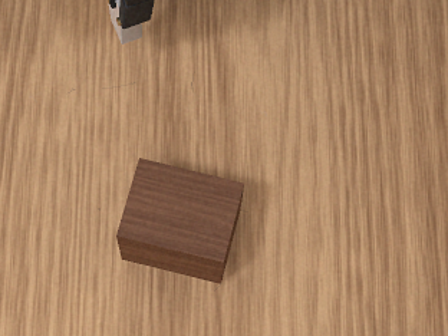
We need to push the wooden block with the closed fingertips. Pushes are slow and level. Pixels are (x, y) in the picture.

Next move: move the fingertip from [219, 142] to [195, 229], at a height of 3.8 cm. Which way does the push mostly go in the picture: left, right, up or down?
down

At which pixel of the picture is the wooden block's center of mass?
[181, 222]

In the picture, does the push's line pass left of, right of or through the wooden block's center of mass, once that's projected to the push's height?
Right of it

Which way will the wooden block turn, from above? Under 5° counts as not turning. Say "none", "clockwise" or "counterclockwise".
clockwise
